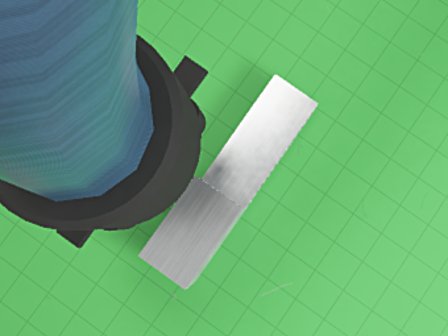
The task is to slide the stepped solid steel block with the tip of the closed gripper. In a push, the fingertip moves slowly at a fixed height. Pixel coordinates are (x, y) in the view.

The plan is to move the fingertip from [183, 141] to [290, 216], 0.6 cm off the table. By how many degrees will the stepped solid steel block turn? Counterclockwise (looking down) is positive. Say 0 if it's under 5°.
-48
